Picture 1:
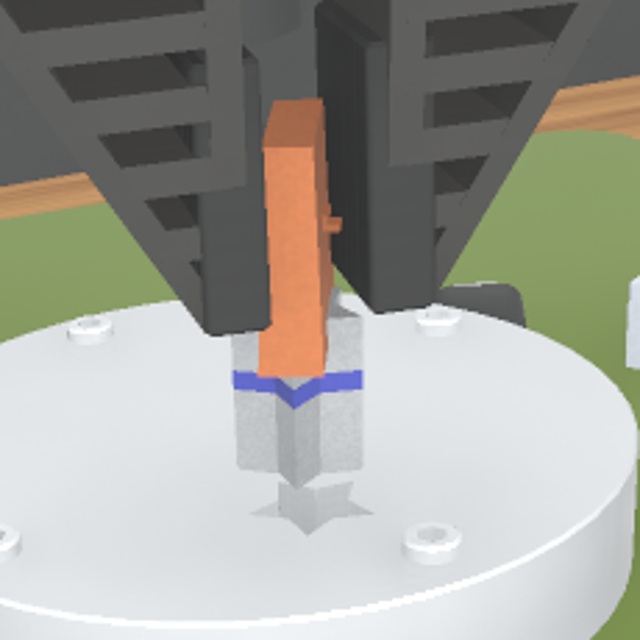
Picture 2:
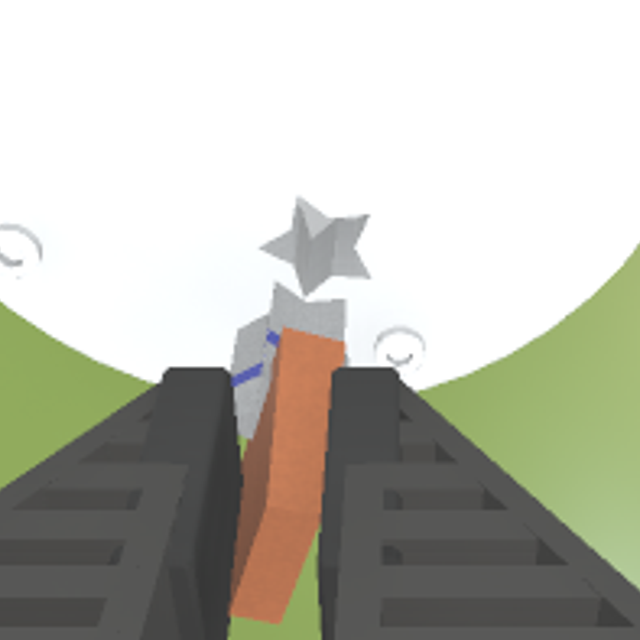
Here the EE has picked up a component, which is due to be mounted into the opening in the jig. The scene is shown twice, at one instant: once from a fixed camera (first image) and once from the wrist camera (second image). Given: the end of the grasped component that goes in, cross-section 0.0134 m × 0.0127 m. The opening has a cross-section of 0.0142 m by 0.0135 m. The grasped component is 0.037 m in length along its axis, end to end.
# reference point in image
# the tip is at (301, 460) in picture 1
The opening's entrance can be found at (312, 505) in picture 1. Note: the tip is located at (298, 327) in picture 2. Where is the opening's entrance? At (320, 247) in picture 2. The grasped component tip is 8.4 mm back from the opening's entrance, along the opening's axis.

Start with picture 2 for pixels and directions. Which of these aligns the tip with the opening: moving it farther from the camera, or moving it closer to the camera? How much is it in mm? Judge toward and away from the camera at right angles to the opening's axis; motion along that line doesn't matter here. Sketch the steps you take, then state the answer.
Picture 2: tip at (298, 327), opening at (320, 247)
Picture 1: tip at (301, 460), opening at (312, 505)
Let g be the gap along the axis, d the offset away from picture 2's camera, and s the offset to the right in picture 2
s ≈ -1.4 mm
In picture 2 it looks 9.3 mm out along the axis: 0.5 g + 0.86 d + 0.01 s = 9.3
In picture 1 it looks 4.8 mm out along the axis: 0.89 g - 0.45 d + 0.03 s = 4.8
Solving: g = 8.4 mm, d = 5.9 mm
=> closer, 5.9 mm
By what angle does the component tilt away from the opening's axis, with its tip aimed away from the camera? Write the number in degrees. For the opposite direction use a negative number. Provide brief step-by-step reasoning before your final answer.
If it were straight, the component would be seen about 34° from end-on
It's seen about 36° from end-on
Its back end leans 36 - 34 = 2° farther from the camera, so its tip points closer to the camera
=> -2
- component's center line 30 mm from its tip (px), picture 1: (294, 189)
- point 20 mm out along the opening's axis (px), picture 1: (305, 337)
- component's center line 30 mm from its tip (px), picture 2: (279, 514)
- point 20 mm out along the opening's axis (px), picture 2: (309, 344)
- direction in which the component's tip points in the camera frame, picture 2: [-0.01, -0.63, 0.78]
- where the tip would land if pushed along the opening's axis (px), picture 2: (303, 288)
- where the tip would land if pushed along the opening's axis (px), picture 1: (304, 530)
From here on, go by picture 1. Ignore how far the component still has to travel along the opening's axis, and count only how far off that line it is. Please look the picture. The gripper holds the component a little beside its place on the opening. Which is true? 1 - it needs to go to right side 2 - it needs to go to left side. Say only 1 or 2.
1
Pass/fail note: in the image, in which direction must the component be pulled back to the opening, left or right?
Right
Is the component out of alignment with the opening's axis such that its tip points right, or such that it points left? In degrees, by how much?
left, 1°
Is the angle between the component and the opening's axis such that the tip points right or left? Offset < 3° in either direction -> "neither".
neither
